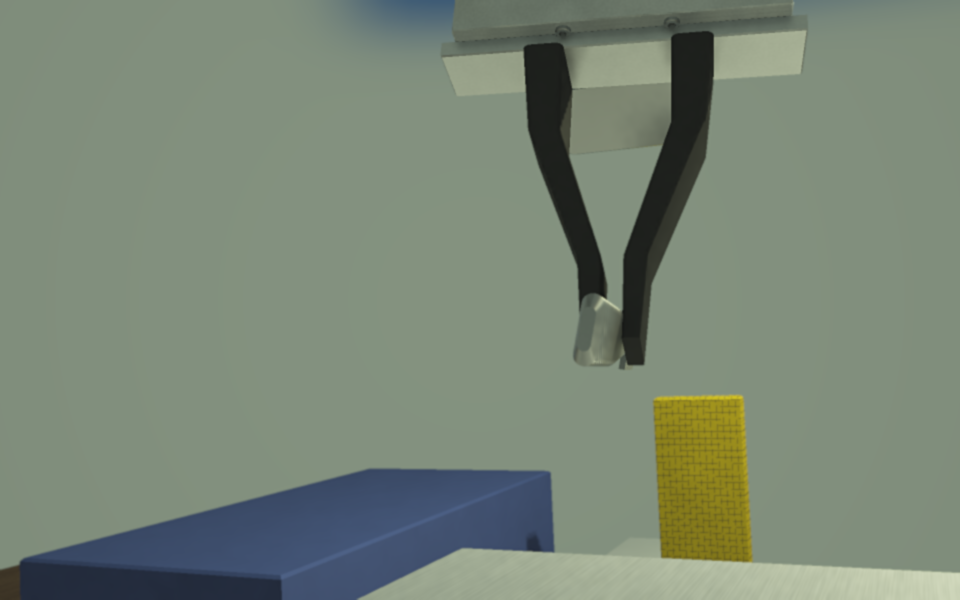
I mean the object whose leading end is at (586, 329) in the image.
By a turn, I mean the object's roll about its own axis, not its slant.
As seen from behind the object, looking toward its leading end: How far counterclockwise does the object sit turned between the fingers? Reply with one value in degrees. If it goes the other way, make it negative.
10.3
